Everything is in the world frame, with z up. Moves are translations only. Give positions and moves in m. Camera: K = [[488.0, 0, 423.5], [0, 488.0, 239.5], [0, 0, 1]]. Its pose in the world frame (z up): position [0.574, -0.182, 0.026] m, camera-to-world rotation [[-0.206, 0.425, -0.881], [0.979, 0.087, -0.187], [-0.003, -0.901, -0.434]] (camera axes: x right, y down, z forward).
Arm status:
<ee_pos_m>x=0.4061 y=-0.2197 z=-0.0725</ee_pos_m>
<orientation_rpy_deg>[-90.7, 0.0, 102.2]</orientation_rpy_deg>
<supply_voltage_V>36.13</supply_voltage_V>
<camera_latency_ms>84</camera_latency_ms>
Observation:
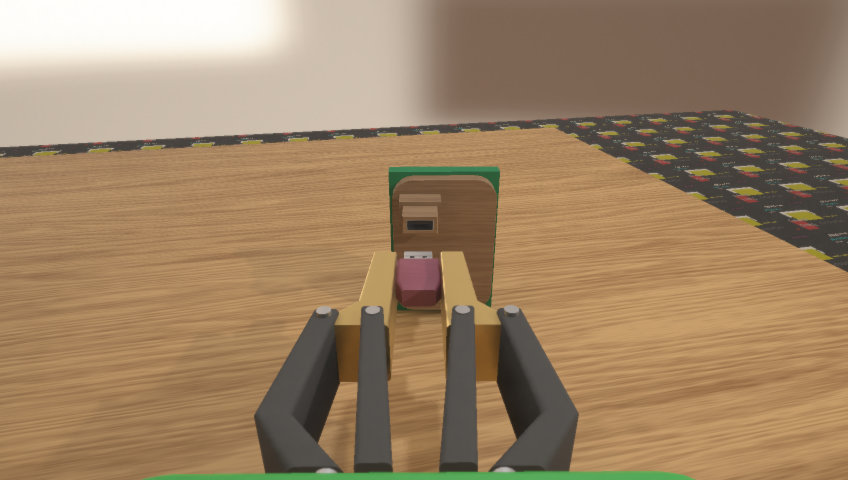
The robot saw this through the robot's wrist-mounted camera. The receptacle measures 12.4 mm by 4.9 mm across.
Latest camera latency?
84 ms
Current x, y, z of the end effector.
x=0.4061 y=-0.2197 z=-0.0725
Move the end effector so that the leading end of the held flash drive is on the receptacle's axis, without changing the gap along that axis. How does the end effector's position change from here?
x=-0.0002 y=0.0007 z=0.0044
